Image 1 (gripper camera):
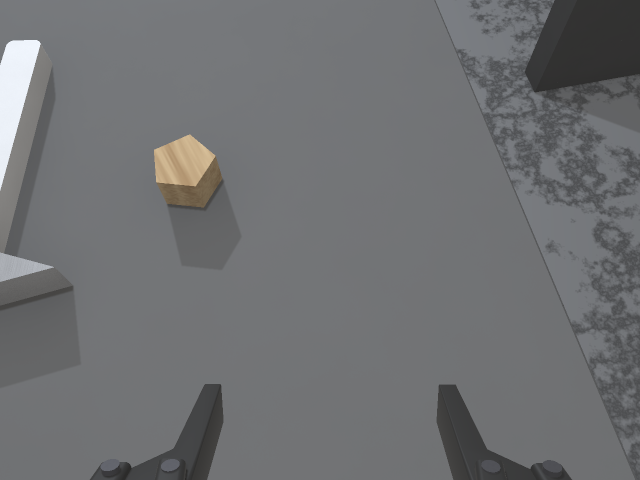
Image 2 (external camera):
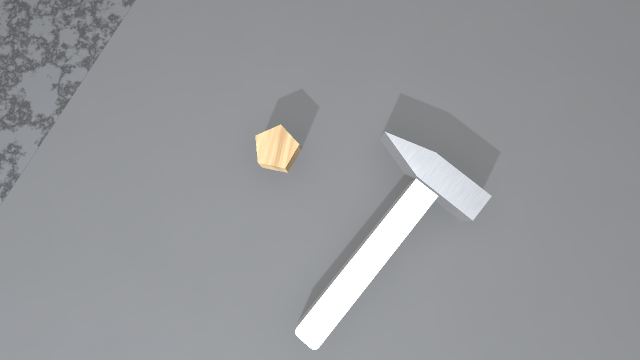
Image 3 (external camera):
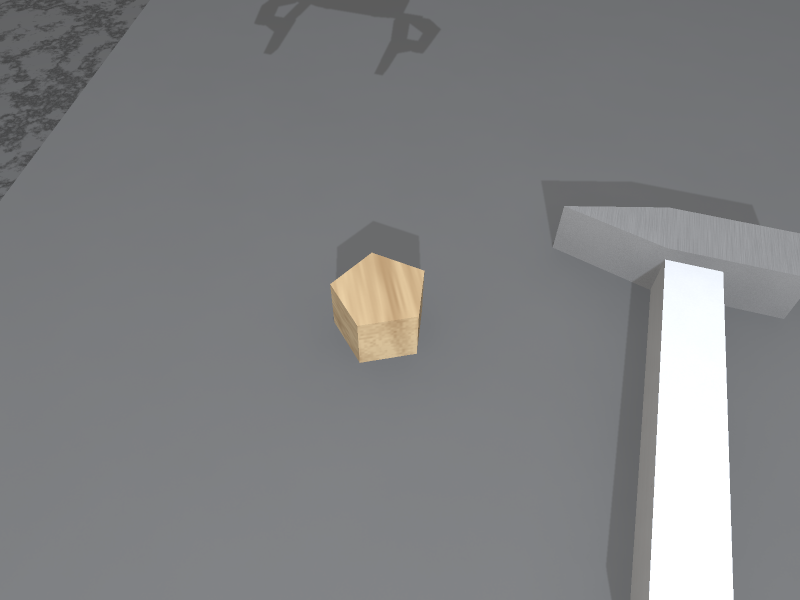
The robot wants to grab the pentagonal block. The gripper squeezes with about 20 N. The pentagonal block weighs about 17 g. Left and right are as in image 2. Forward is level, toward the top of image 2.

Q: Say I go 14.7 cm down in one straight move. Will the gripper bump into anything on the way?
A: Yes.
